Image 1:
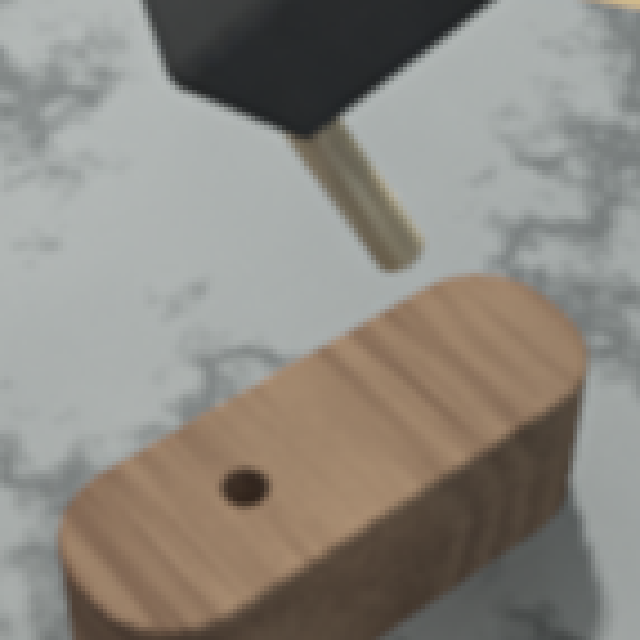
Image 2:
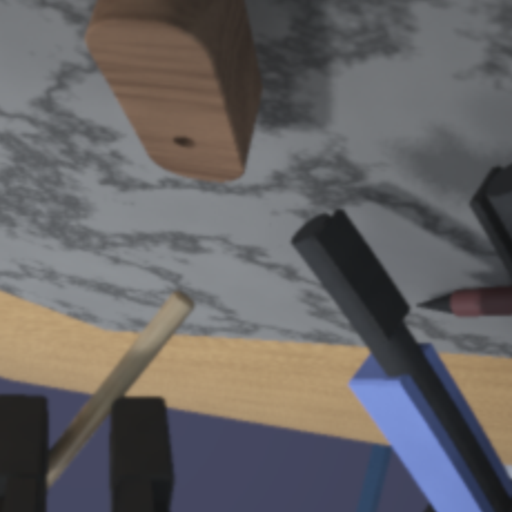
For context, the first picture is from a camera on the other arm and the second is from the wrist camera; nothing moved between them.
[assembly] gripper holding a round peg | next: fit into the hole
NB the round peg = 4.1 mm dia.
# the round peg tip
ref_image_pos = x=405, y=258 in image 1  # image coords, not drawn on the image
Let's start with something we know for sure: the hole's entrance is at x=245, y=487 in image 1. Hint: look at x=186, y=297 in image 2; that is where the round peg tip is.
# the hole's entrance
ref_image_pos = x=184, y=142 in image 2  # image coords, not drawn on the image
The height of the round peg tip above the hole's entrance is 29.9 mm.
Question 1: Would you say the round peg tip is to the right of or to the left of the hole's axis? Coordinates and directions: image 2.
Right
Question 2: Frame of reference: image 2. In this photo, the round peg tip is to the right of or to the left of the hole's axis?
Right
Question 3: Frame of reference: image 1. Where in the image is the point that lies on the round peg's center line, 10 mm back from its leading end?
x=334, y=158
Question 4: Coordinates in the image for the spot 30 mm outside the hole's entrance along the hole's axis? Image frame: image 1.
x=237, y=239
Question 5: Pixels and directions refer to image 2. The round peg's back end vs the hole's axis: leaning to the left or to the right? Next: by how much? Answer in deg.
22.6 degrees left
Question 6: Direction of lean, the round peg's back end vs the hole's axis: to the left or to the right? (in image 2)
Left
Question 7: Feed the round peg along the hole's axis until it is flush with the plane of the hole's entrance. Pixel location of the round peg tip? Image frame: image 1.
x=392, y=504
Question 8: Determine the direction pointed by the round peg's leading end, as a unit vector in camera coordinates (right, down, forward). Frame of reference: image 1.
[0.50, 0.72, 0.47]
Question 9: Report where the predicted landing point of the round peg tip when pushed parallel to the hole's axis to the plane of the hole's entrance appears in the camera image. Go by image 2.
x=228, y=124
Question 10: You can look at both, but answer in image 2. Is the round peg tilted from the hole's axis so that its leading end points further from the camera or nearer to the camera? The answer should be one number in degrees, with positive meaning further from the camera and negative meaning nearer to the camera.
-27.3
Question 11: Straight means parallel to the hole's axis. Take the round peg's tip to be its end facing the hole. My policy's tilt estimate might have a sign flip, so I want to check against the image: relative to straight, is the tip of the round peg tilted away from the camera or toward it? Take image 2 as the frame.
The tip is tilted toward the camera.
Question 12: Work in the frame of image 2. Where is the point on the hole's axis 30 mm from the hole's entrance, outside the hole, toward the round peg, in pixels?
x=143, y=301
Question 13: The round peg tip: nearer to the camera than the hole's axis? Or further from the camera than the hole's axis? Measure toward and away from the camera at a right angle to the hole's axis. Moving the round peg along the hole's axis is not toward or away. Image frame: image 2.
Nearer
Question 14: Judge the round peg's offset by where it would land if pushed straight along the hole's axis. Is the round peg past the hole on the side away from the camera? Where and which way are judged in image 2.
No
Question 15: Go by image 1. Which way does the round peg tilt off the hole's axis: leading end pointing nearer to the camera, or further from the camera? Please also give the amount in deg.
13.3 degrees nearer
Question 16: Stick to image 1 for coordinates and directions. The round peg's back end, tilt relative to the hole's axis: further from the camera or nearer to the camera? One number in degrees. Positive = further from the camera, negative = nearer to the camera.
+13.3
